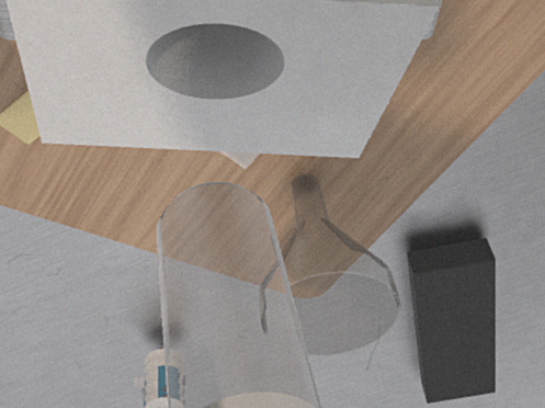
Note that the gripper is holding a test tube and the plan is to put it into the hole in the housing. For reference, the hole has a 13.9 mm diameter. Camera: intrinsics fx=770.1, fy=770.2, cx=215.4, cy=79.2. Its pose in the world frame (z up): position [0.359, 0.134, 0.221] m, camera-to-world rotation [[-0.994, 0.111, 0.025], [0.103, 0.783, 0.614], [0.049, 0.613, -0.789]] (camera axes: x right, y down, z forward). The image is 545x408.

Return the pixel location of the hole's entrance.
[215, 64]
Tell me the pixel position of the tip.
[213, 223]
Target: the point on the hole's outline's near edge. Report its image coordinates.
[215, 23]
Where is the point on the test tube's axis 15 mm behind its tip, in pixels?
[235, 356]
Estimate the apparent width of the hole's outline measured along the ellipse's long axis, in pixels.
139 px
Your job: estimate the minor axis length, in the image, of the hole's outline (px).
75 px
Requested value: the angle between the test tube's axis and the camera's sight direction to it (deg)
41 deg
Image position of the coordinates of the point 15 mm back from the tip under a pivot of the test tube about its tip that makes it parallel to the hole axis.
[210, 399]
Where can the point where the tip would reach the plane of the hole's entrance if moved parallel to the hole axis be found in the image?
[216, 73]
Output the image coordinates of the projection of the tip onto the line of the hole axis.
[212, 216]
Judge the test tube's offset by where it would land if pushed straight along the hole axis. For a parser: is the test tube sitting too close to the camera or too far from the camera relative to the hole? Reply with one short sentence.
It is too far from the camera.
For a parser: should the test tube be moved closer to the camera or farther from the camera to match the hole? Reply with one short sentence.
It should be moved closer to the camera.
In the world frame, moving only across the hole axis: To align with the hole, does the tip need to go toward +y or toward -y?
-y
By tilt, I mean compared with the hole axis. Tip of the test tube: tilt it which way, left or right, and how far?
7° to the right
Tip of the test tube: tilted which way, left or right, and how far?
7° to the left
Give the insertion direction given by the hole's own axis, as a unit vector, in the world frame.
[-0.10, -0.34, -0.94]
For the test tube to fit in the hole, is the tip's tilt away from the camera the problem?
Yes
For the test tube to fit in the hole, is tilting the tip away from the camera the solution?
No
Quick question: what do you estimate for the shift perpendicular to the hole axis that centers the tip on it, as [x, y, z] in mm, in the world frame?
[0.0, -1.6, 0.6]
